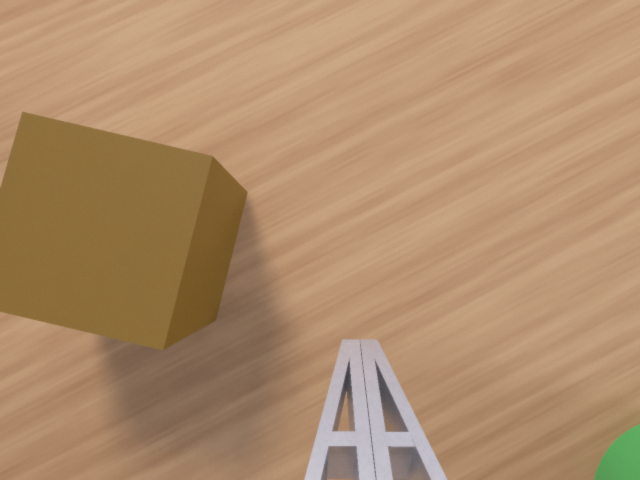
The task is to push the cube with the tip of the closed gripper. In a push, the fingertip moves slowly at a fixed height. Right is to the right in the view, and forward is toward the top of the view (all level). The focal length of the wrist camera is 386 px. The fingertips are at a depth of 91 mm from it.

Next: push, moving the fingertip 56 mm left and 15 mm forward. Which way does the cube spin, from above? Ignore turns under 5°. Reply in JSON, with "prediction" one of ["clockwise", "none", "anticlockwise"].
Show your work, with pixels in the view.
The push goes from [358, 355] to [122, 291].
In the view, it goes mostly left.
The center of mass is at [137, 235]. Projected to the push's height, it's at [132, 235].
The push's line passes below the center of mass.
Pushing left, below the center of mass, turns it clockwise.
Answer: {"prediction": "clockwise"}
